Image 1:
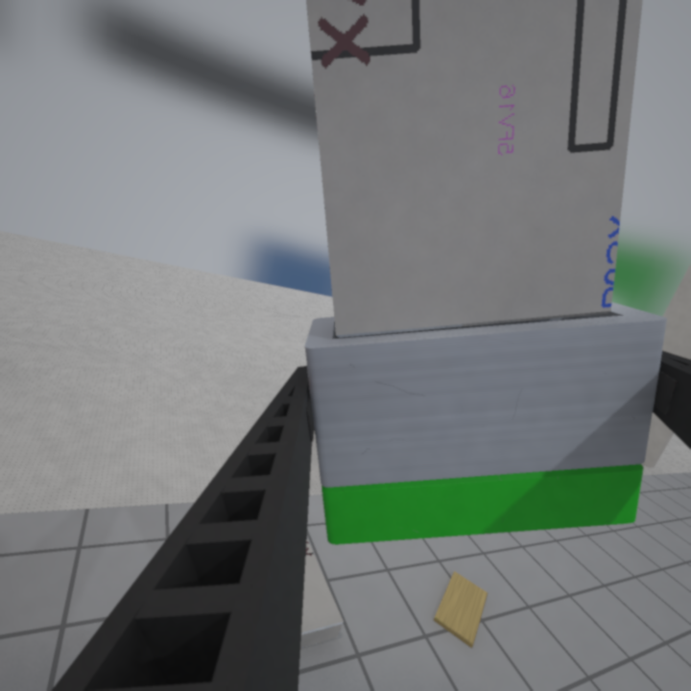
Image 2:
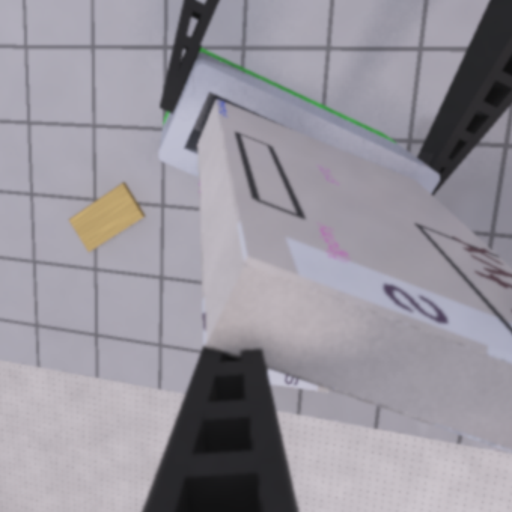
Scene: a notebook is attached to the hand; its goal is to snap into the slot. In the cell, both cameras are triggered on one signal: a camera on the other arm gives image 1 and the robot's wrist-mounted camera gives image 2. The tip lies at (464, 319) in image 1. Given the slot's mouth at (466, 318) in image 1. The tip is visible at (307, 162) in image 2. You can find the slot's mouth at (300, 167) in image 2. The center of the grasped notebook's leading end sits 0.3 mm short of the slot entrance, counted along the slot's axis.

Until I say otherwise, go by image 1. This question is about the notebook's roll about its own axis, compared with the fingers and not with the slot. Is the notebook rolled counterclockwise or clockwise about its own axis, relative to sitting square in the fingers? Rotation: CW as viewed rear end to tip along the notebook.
clockwise
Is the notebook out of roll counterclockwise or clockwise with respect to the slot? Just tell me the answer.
counterclockwise
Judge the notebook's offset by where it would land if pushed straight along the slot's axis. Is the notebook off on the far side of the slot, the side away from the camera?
No
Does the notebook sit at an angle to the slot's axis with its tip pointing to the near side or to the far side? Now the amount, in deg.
near side, 1°
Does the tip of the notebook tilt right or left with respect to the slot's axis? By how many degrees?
0°
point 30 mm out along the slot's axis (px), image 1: (466, 199)
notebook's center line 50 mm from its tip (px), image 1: (464, 104)
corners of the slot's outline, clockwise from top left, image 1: (334, 321), (580, 301), (624, 315), (332, 339)
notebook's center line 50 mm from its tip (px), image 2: (342, 219)
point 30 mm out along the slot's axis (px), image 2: (319, 196)
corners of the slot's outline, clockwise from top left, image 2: (209, 91), (413, 185), (383, 235), (183, 148)
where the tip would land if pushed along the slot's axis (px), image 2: (307, 161)
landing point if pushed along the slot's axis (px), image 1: (464, 321)
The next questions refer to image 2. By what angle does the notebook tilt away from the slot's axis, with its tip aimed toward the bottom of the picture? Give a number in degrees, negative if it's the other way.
-1
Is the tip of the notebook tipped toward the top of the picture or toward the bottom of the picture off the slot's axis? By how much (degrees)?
up, 1°
